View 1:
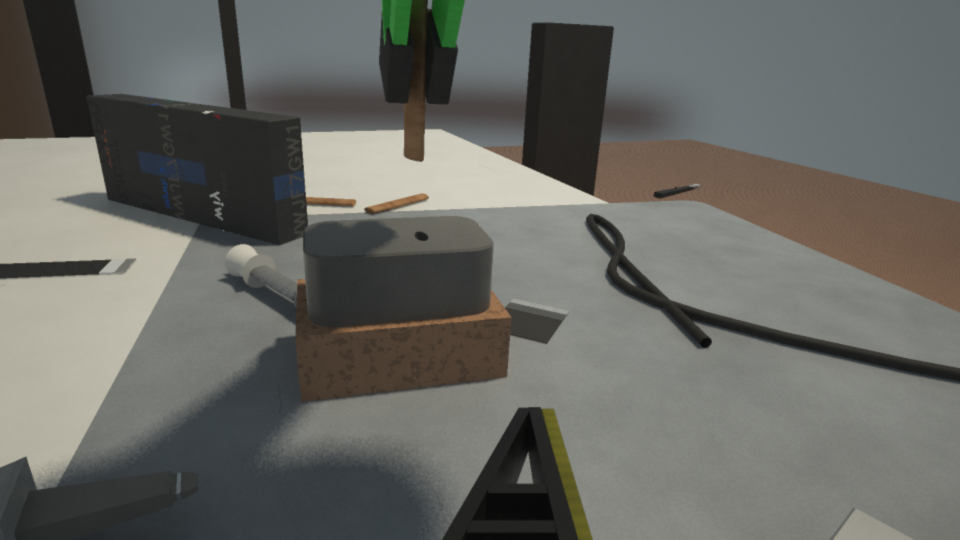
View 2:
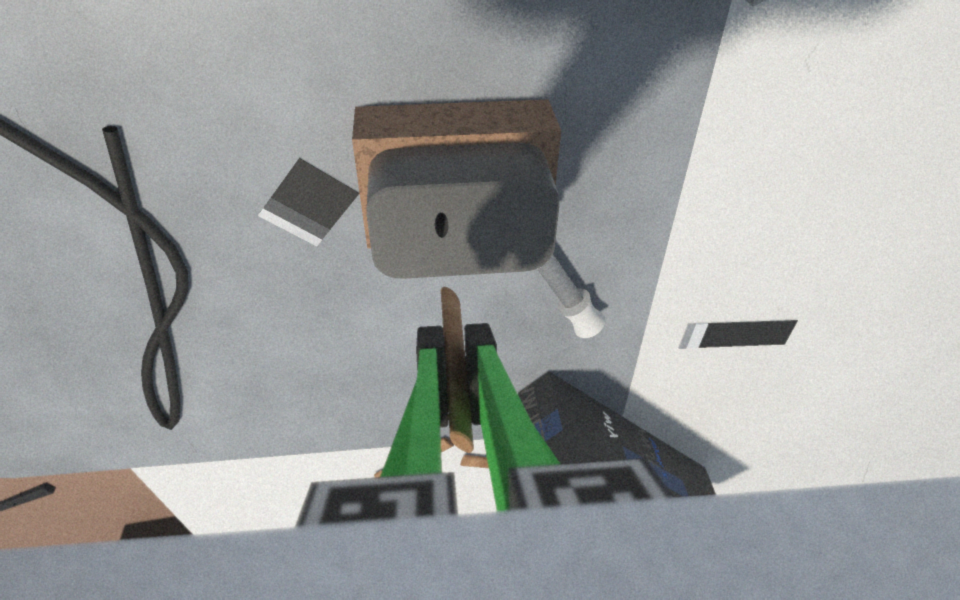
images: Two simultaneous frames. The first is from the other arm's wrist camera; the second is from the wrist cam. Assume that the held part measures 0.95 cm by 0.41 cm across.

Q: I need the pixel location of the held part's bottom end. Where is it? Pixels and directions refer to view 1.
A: [413, 159]
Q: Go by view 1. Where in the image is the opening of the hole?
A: [421, 236]
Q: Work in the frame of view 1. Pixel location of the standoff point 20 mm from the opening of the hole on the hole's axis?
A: [421, 174]
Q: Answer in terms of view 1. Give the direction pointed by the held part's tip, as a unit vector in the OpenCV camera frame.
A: [-0.06, 0.92, 0.39]
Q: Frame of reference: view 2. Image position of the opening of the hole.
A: [441, 225]
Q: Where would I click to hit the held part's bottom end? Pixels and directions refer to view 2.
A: [450, 296]
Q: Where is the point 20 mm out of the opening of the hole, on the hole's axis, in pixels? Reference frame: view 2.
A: [445, 266]
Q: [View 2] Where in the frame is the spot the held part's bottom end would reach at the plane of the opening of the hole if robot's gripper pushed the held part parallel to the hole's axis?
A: [445, 247]
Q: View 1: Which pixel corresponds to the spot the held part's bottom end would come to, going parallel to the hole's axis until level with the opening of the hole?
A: [413, 227]
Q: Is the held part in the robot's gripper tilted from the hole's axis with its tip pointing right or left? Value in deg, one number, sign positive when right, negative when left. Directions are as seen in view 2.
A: +1
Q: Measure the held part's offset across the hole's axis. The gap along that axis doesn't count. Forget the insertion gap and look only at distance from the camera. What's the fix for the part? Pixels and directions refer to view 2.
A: Move it toward the camera.
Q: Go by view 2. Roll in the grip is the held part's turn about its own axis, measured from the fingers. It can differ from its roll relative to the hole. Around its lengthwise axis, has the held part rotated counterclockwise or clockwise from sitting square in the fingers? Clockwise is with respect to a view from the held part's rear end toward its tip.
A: counterclockwise
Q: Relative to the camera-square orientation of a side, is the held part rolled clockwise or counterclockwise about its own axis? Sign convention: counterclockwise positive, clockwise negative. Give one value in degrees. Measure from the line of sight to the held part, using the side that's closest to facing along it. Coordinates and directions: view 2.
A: +25
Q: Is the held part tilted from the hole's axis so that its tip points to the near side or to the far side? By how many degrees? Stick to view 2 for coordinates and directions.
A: 1° to the far side
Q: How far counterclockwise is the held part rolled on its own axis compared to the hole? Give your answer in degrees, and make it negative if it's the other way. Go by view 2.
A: +27
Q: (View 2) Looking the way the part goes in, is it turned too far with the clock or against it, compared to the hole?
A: Against it
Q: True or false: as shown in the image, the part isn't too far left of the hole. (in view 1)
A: False
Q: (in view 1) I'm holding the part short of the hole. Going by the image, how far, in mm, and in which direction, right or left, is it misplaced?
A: 2.5 mm, left
